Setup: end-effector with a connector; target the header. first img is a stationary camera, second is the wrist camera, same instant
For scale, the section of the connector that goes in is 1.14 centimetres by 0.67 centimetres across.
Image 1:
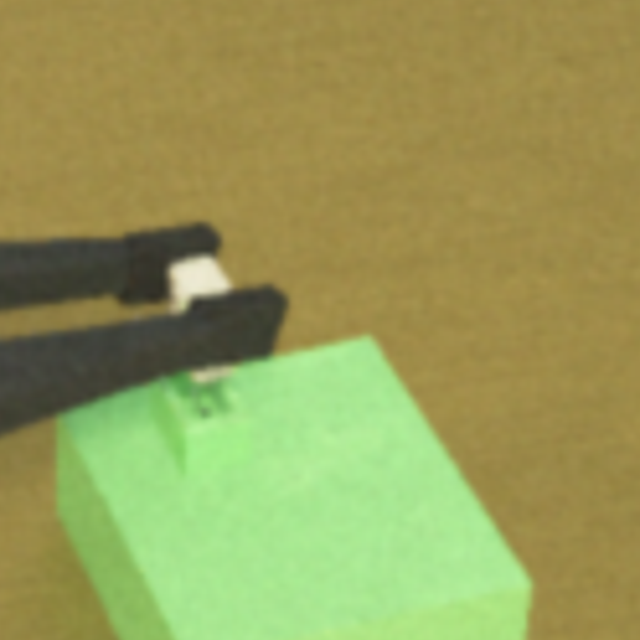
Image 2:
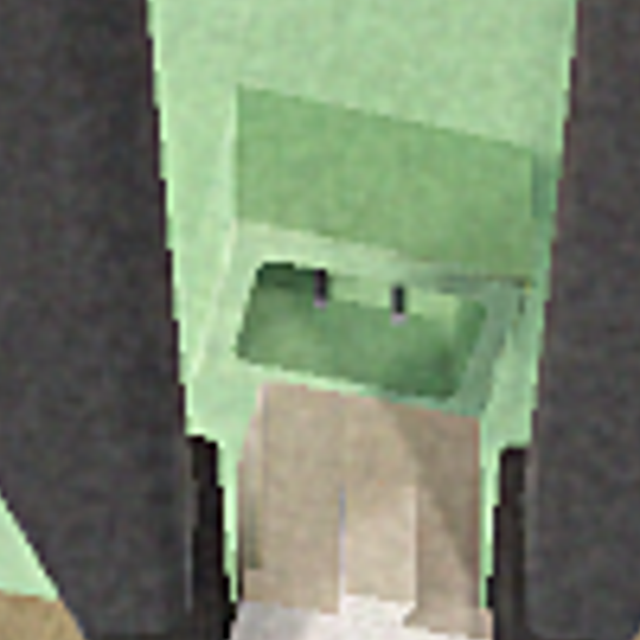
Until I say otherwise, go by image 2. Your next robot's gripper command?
It's lined up and straight, so push it straight in.

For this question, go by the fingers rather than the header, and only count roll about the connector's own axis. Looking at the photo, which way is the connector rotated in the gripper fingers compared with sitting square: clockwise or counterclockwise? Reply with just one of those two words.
clockwise

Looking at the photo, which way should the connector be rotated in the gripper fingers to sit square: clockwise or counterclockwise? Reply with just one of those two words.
counterclockwise

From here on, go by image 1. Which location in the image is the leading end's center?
(202,357)

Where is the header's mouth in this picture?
(200,393)

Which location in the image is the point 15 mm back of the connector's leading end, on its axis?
(204,286)

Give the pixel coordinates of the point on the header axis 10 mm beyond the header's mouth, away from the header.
(202,346)

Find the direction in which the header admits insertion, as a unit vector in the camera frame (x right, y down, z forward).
[0.07, 0.80, 0.59]

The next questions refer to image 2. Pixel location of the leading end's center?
(358,439)

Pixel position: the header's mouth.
(359,331)

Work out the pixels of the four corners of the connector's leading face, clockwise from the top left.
(262,373), (483,414), (450,503), (235,464)

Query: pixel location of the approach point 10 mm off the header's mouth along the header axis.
(358,474)

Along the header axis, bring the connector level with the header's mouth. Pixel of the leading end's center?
(359,331)

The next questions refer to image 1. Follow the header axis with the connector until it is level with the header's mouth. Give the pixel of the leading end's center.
(200,393)
